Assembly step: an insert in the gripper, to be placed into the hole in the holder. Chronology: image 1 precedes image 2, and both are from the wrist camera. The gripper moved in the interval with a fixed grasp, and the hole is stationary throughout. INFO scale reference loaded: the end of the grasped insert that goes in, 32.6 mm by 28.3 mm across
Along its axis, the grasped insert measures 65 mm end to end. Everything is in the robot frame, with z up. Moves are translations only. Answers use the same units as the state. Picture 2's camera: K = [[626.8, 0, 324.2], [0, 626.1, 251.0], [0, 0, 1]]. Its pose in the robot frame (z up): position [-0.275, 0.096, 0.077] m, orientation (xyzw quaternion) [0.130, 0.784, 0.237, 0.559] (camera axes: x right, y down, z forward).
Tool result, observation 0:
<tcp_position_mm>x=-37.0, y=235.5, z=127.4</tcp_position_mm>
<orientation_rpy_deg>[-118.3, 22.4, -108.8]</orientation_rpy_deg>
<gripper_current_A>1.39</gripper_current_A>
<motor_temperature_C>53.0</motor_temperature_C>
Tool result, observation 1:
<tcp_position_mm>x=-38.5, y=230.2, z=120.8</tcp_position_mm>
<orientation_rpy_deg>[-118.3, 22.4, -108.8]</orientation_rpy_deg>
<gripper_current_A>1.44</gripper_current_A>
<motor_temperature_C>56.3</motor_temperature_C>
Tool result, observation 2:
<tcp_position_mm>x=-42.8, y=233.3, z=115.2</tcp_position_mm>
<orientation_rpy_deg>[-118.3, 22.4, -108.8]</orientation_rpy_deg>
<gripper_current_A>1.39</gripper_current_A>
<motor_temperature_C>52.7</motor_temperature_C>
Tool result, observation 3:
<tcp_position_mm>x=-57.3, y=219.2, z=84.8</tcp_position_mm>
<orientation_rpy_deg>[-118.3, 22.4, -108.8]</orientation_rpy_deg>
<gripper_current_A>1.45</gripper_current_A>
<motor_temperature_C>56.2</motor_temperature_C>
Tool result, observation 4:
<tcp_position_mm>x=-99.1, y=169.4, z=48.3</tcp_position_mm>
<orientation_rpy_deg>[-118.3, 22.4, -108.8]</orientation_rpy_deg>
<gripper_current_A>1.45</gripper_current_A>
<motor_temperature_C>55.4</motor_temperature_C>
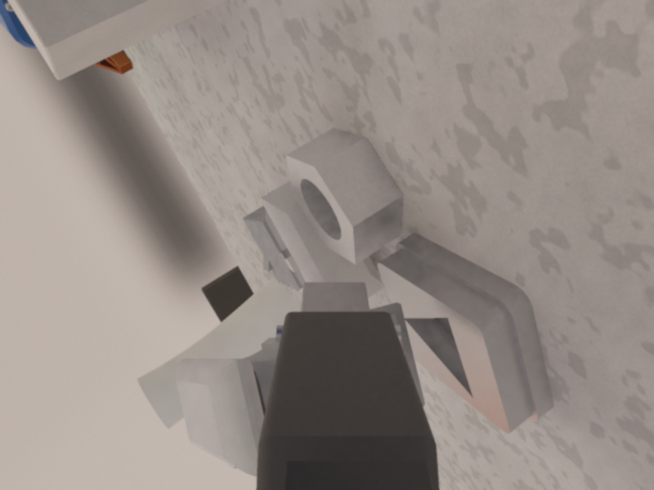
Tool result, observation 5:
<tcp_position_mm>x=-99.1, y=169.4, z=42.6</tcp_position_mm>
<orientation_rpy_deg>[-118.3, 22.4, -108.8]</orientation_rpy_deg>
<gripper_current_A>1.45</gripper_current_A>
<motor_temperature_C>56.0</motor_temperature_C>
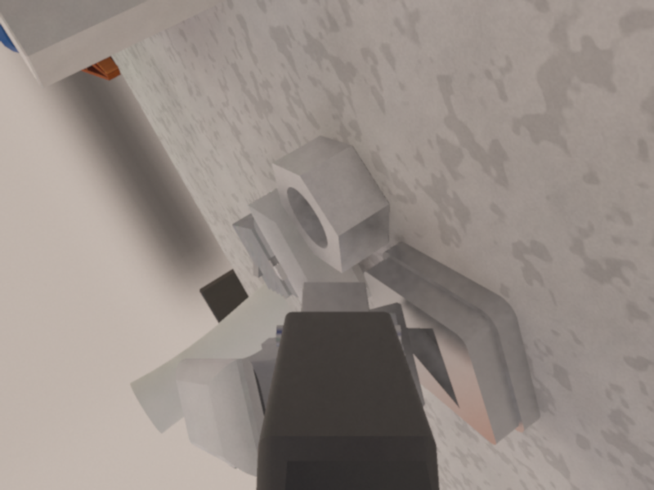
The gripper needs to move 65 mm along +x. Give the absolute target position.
x=-34.1, y=169.4, z=42.6
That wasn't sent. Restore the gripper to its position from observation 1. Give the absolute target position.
x=-38.5, y=230.2, z=120.8
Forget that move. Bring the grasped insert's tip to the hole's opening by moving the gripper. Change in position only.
x=-4.1, y=4.1, z=-7.0
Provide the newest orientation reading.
[-118.3, 22.4, -108.8]
